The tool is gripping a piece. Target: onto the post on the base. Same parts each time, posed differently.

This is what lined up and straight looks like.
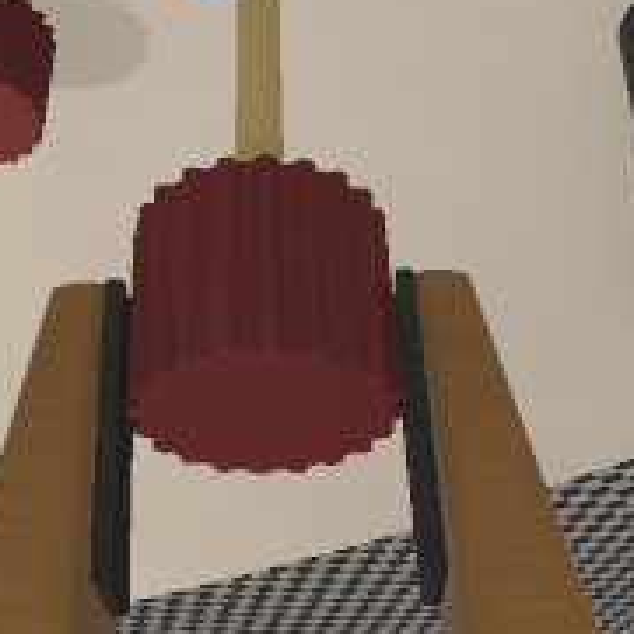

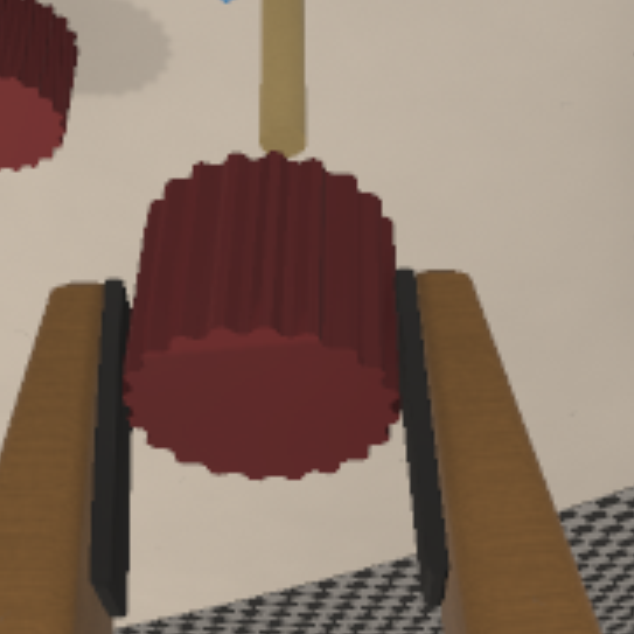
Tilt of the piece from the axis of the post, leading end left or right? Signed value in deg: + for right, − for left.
2.7
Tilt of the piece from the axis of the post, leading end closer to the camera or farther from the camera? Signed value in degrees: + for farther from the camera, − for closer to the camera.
3.7
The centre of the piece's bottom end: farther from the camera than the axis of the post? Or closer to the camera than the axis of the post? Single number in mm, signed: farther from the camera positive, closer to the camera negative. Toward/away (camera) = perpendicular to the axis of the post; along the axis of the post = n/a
0.9

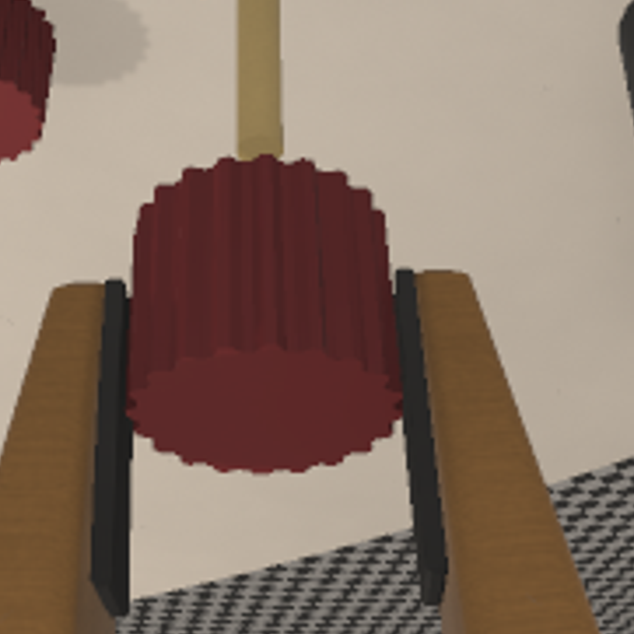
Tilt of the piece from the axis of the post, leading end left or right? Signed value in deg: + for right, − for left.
0.0
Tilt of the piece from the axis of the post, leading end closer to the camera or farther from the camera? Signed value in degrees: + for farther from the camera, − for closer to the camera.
0.1
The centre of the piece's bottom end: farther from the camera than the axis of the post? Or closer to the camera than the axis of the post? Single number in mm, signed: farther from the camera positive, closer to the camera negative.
0.1

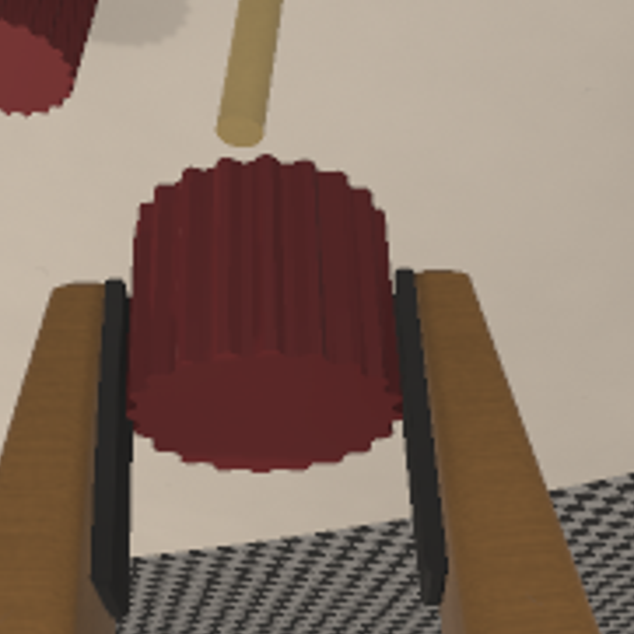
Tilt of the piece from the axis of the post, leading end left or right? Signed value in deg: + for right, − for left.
-6.6
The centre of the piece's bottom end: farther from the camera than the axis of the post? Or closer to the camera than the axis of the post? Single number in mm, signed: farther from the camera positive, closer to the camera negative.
1.3

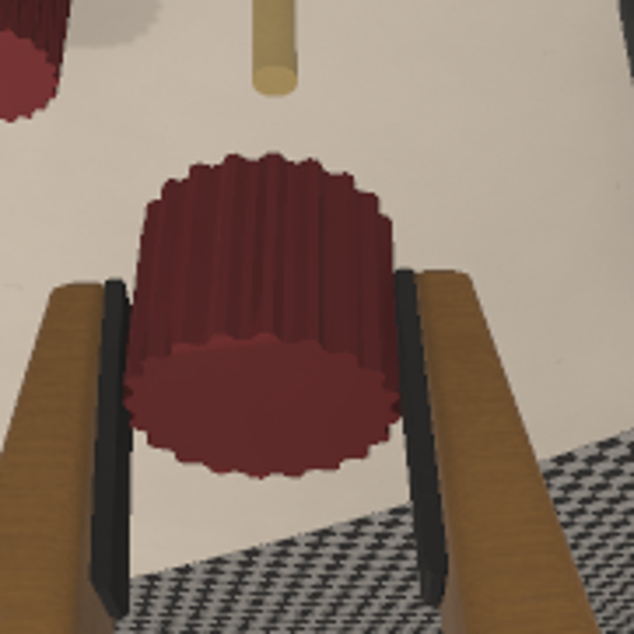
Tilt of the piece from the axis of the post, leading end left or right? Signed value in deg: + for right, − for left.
3.0
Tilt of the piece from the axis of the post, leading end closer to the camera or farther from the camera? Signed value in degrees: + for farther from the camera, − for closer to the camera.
3.7
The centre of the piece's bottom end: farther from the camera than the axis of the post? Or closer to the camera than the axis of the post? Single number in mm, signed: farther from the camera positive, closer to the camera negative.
1.2

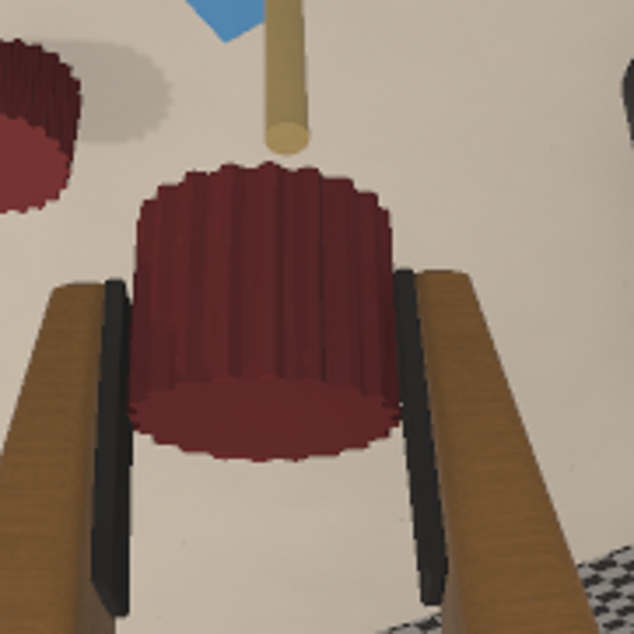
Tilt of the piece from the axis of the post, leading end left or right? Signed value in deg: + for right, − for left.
1.6
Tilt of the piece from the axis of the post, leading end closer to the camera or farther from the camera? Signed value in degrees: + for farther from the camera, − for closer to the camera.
-15.5
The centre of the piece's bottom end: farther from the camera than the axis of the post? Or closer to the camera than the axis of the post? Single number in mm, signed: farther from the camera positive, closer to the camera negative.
-5.2

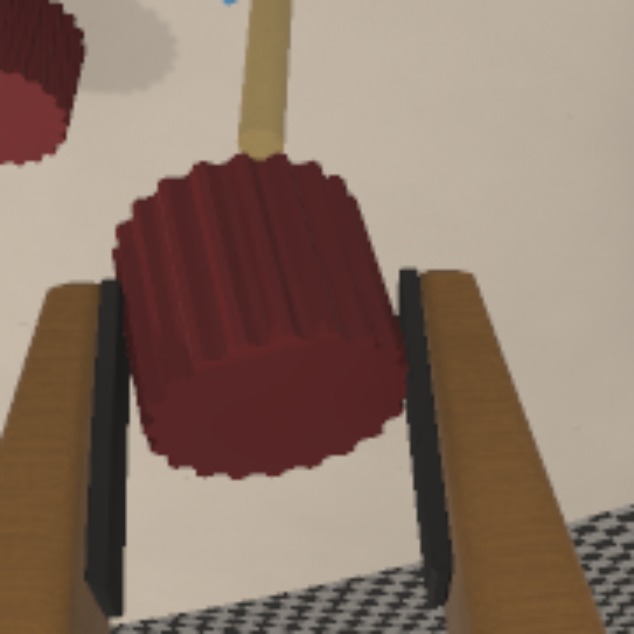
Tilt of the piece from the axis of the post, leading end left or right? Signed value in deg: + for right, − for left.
-14.2
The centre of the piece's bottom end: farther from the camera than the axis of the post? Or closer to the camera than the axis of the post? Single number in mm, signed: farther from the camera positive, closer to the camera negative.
-0.3

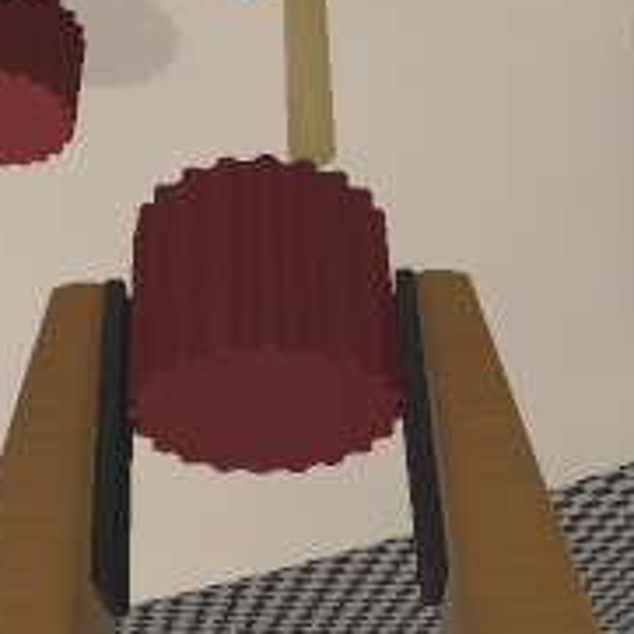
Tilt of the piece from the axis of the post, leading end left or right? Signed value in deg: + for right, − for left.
0.0
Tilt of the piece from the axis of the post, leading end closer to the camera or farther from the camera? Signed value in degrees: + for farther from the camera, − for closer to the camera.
0.0
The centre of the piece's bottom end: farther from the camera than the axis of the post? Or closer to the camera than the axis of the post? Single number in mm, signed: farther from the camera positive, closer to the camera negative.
-0.1
